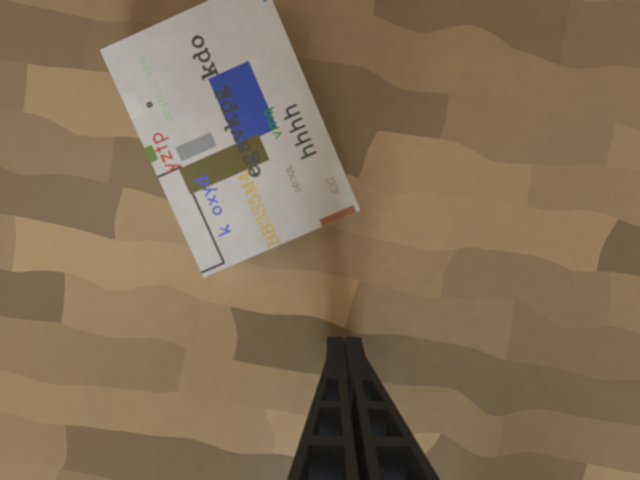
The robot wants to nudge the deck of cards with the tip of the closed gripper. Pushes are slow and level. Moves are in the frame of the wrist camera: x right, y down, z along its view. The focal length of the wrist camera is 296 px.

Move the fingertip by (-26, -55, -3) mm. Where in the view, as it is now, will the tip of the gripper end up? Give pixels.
(275, 215)

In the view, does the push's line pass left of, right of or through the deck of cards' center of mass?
Through it

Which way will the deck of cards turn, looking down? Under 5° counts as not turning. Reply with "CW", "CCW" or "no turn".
no turn
